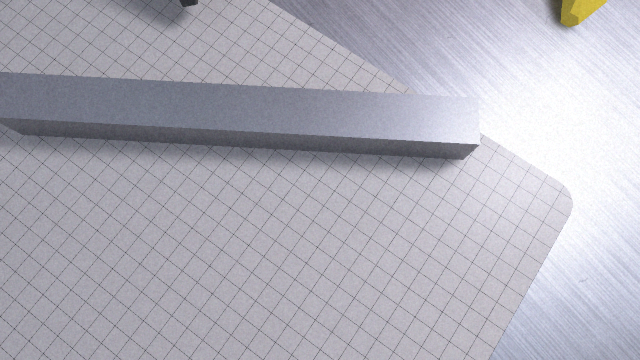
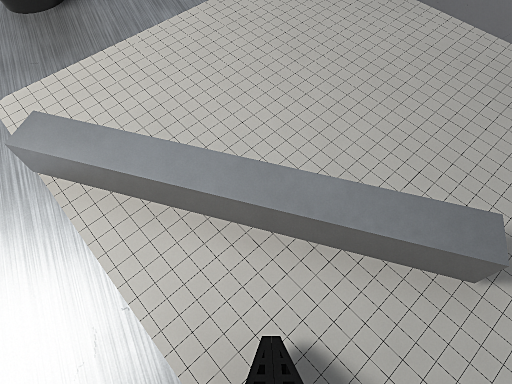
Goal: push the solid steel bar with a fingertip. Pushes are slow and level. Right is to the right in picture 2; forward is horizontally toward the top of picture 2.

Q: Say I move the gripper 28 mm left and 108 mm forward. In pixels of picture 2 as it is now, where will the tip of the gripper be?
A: (220, 149)

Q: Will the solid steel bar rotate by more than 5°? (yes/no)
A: no

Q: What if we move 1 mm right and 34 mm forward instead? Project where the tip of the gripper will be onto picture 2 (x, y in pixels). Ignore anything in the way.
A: (270, 269)

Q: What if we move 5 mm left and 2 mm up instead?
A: (258, 346)

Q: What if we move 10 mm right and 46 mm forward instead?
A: (288, 246)
